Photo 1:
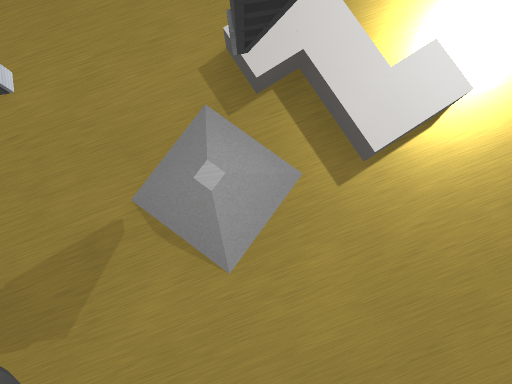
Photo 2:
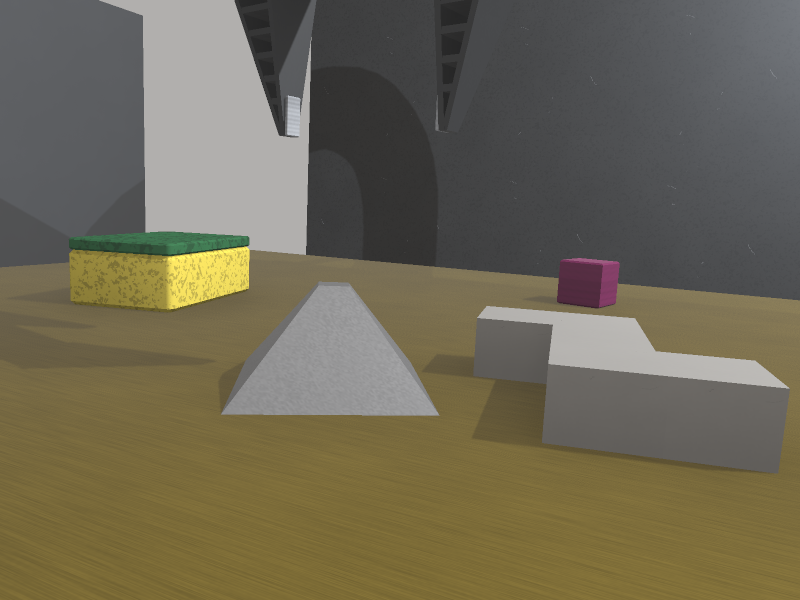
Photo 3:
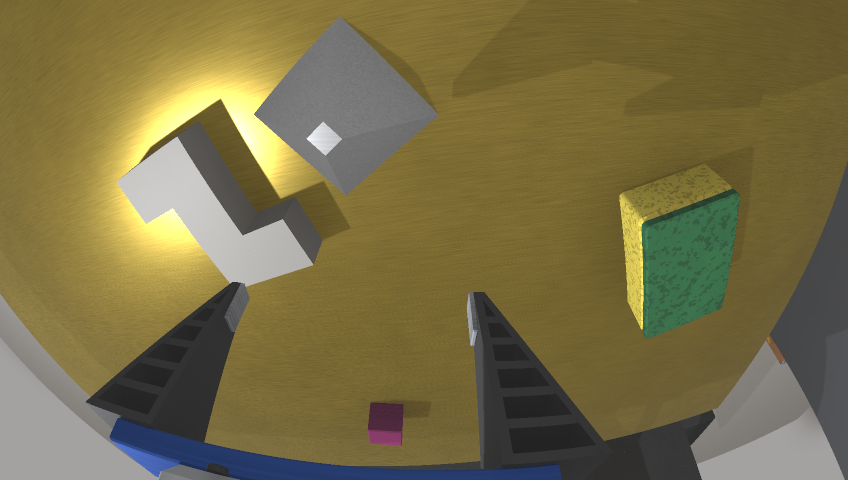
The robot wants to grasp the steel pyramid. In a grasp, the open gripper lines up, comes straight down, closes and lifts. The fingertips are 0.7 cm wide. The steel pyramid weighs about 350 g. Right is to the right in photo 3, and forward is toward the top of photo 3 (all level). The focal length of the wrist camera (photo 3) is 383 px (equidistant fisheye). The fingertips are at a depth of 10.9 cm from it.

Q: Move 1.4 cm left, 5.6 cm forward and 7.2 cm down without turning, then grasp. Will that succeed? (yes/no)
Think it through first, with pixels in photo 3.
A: Open fingertips: (257, 62) and (422, 55)
Their height above the table: 0.9 cm
Way in: clear.
The fingers overlap it by 0.7 cm from their tips.
They meet a corner or a slope.
That's too steep for friction to hold.
Answer: no

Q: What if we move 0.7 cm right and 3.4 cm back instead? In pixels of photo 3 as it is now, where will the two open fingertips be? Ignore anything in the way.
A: (293, 358) and (479, 366)

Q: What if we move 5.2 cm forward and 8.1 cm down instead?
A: (296, 64) and (456, 63)
